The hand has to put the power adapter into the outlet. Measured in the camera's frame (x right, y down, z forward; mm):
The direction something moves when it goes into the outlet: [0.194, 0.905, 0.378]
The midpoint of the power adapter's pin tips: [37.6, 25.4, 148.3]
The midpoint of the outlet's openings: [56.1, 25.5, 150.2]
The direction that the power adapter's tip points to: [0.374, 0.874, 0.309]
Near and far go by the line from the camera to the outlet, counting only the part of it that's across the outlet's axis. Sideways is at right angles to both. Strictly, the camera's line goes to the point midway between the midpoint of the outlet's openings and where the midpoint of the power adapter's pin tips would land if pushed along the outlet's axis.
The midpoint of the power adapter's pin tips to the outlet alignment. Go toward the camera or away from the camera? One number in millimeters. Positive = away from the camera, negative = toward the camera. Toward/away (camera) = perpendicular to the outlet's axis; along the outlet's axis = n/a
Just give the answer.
6
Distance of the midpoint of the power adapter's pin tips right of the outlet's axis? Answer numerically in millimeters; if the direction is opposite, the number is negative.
-17
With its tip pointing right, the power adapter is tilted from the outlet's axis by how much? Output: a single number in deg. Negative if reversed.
11
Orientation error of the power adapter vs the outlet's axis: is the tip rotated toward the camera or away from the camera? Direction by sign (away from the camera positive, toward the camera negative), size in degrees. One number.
0
